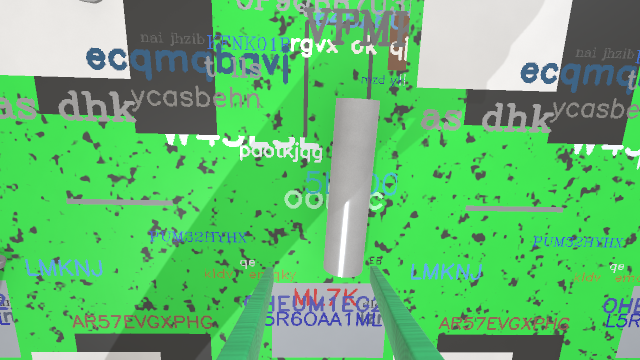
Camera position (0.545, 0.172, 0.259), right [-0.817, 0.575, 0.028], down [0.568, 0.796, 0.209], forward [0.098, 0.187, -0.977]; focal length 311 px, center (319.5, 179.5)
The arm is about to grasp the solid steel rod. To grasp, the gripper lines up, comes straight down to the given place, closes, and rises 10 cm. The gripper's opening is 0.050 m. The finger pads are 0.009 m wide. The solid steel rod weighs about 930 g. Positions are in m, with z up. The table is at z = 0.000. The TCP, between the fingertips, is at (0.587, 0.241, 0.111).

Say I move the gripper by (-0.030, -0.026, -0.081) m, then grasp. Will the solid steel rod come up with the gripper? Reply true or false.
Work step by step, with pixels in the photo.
Open fingertips: (298, 171) and (364, 171)
Their height above the table: 0.030 m
Way in: a finger hits the solid steel rod at (365, 167).
Answer: false
